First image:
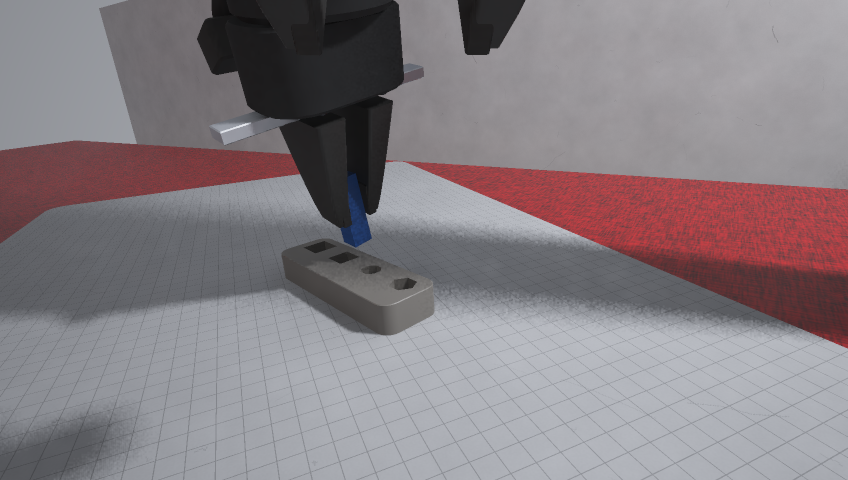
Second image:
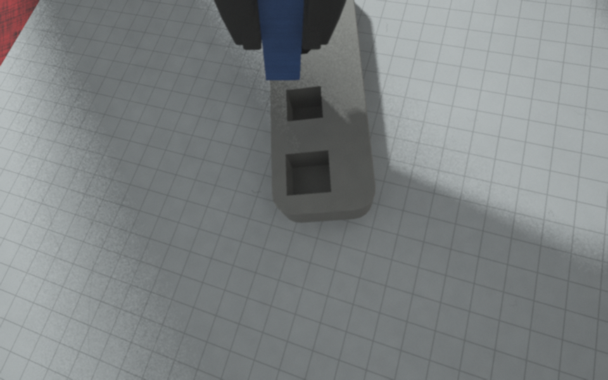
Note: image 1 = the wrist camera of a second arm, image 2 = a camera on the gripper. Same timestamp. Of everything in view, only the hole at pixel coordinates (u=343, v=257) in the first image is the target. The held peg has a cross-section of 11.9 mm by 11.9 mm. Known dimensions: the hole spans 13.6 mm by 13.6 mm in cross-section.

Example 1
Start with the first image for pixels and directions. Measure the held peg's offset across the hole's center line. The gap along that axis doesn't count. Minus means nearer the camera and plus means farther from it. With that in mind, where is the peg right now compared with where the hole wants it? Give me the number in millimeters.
-4.6 mm
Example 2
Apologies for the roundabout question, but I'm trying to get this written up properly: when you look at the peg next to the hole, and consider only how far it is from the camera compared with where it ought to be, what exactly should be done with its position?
Move it farther from the camera
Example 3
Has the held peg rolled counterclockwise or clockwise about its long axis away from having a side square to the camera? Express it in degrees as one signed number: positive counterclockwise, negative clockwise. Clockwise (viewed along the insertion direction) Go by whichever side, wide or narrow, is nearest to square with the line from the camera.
29.2
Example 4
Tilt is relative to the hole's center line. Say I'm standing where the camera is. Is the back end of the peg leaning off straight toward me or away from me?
Toward
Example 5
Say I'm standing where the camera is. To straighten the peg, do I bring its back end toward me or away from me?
Away
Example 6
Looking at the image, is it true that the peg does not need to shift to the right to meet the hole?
Yes
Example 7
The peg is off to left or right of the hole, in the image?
Right
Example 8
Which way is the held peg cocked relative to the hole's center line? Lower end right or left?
Right
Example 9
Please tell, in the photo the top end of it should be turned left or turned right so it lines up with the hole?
right
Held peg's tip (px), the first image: [358, 240]
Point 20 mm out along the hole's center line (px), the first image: [339, 226]
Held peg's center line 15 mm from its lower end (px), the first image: [352, 217]
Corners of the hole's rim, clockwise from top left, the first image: [328, 258], [347, 251], [359, 256], [340, 263]
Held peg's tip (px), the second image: [282, 66]
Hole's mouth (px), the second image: [304, 103]
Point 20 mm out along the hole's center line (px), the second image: [295, 71]
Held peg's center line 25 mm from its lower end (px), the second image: [281, 7]
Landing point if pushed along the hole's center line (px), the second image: [288, 84]
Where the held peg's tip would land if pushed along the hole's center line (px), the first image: [360, 258]
